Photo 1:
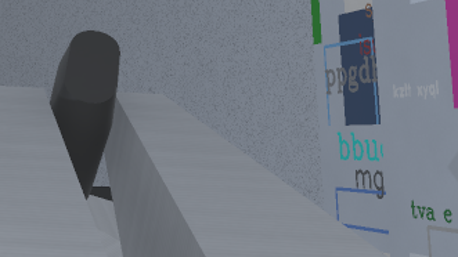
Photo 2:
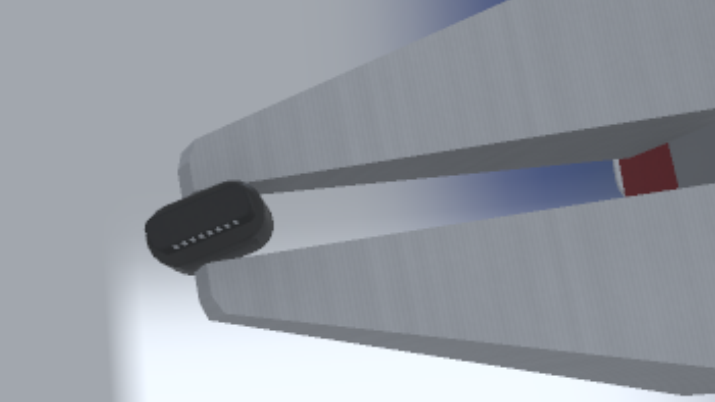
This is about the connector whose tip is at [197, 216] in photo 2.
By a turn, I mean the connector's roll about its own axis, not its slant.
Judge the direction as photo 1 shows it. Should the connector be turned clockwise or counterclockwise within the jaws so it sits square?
counterclockwise

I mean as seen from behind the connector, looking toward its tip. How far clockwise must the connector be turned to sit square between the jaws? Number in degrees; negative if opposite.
-13

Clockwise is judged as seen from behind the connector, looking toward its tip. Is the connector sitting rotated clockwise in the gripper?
yes

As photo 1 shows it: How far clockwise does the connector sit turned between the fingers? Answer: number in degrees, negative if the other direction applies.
13
